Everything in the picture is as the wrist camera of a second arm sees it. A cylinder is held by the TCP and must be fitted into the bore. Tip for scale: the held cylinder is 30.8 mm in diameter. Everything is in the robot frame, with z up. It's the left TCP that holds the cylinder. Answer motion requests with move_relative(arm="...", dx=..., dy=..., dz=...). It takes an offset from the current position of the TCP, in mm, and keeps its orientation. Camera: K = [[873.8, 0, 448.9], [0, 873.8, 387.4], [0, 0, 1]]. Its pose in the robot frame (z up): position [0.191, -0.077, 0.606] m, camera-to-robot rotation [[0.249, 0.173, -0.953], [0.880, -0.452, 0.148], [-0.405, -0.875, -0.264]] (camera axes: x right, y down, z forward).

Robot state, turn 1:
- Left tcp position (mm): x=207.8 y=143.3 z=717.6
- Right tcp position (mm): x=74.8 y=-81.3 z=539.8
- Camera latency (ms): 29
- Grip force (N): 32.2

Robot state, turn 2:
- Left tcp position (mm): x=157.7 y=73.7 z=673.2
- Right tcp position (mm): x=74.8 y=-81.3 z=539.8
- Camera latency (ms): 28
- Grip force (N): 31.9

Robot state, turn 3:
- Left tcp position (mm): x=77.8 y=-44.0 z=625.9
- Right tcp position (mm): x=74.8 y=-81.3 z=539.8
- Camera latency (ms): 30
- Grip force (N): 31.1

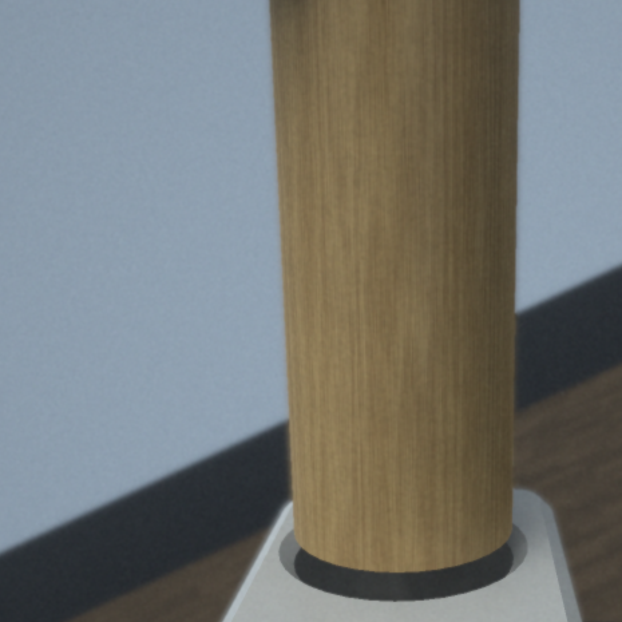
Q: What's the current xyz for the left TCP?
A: x=77.8 y=-44.0 z=625.9

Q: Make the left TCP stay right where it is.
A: move_relative(arm="left", dx=0.0, dy=0.0, dz=0.0)

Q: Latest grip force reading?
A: 31.1 N
